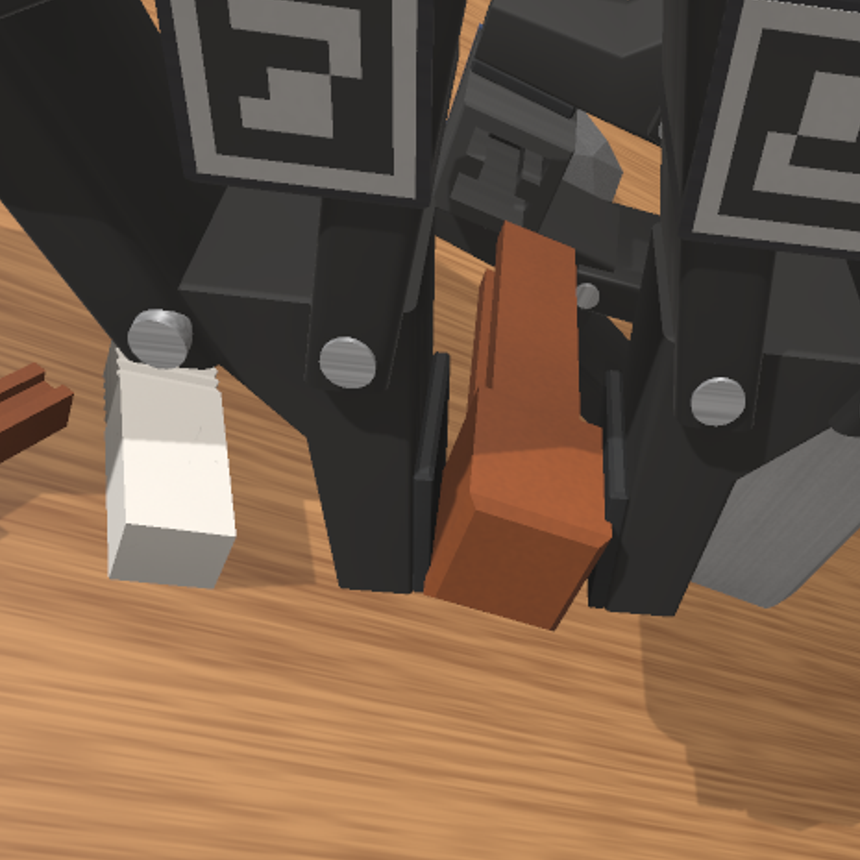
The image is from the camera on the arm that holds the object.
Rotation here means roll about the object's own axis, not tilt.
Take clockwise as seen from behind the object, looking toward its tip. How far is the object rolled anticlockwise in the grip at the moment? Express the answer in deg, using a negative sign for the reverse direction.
-16.2
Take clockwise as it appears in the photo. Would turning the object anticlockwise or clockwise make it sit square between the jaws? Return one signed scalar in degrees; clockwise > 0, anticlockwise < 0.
-16.2
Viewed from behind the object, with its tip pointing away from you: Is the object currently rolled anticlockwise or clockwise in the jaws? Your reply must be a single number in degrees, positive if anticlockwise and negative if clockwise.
-16.2
